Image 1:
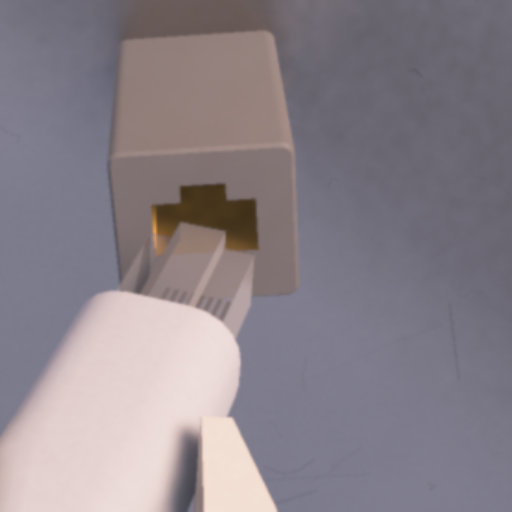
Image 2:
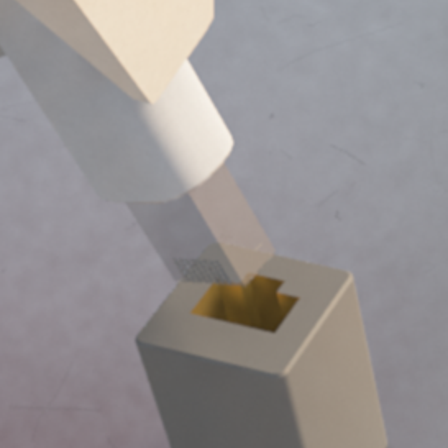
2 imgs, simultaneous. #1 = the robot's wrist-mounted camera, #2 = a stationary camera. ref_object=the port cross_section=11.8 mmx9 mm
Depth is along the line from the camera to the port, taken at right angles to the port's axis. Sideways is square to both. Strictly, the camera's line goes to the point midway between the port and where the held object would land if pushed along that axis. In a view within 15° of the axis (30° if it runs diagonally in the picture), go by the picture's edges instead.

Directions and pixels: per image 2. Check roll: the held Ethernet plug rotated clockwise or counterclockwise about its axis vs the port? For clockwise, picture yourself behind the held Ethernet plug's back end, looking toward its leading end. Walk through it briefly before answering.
Across its leading end, its midline runs from (205, 291) to (246, 244)
Matched to the port, that would run from (208, 291) to (243, 244)
So it's rolled about 6° clockwise
Final answer: clockwise
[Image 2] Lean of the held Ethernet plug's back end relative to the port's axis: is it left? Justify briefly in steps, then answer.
Leading end at (226, 267)
20 mm back along its center line: (145, 135)
If it were straight, that would be at (191, 138)
The difference has a component of 43.8 px left
At about 9.0 px/mm, that's 43.8 / 9.0 = 4.9 mm
Its back end leans asin(4.9 / 20) = 14° that way, so its leading end points right
Final answer: yes
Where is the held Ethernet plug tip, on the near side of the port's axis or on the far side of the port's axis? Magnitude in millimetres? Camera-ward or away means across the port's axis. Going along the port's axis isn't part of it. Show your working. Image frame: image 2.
Image 2: leading end at (226, 267), port at (245, 305)
Image 1: leading end at (201, 267), port at (205, 227)
Let g be the gap along the axis, d the offset away from image 2's camera, and s the offset to the right in image 2
s ≈ -1.0 mm
In image 2 it looks 5.0 mm out along the axis: 0.75 g + 0.66 d = 5.0
In image 1 it looks 4.3 mm out along the axis: 0.52 g - 0.66 d - 0.54 s = 4.3
Solving: g = 6.9 mm, d = -0.3 mm
Final answer: 0.3 mm to the near side
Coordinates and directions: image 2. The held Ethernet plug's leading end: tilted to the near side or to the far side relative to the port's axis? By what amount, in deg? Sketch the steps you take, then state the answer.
If it were straight, the held Ethernet plug would be seen about 50° from end-on
It's seen about 62° from end-on
Its back end leans 62 - 50 = 12° to the far side, so its leading end points to the near side
Final answer: 12° to the near side
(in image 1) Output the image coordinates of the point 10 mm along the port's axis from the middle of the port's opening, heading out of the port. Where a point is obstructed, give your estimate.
(207, 276)
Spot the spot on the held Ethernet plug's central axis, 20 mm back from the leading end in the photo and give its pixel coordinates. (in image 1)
(142, 381)
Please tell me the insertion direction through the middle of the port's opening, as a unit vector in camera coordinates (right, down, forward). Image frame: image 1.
[0.02, -0.44, 0.90]
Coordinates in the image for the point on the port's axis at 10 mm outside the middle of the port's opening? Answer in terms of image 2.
(229, 245)
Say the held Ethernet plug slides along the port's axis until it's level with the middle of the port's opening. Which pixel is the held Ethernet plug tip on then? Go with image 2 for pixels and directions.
(237, 308)
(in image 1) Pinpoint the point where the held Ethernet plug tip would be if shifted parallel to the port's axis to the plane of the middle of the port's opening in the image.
(200, 234)
